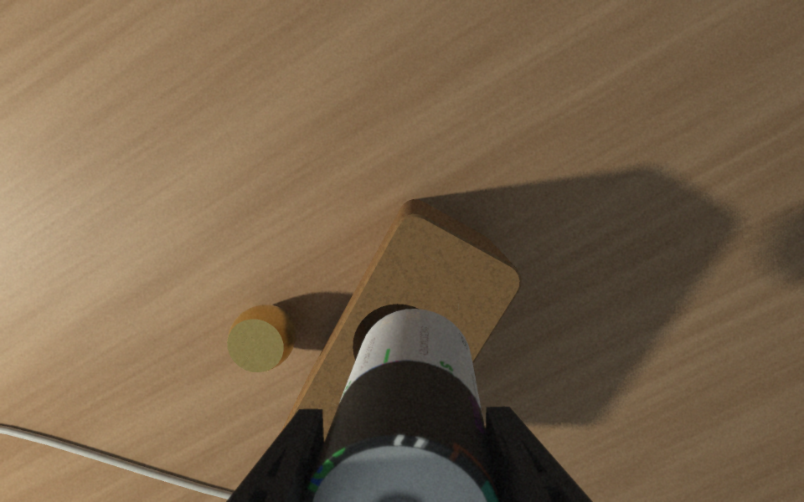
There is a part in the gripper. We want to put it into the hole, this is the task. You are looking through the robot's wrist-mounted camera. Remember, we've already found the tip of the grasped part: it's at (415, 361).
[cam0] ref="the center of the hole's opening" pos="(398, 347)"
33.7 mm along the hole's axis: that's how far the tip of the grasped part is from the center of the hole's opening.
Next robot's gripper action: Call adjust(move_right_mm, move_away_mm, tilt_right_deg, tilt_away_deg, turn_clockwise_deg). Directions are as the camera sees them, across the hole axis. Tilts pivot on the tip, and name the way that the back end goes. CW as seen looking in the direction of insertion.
adjust(-5.7, 10.7, 2, 0, 0)
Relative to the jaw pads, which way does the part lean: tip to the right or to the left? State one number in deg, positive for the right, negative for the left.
5
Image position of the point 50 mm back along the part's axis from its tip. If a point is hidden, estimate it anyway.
(404, 480)
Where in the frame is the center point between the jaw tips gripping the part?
(404, 438)
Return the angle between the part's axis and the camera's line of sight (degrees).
26°
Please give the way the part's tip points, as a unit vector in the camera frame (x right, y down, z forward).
[0.07, -0.20, 0.98]
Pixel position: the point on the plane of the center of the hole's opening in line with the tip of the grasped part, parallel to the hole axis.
(414, 321)
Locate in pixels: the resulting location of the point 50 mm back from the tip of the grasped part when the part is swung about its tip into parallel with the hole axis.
(415, 480)
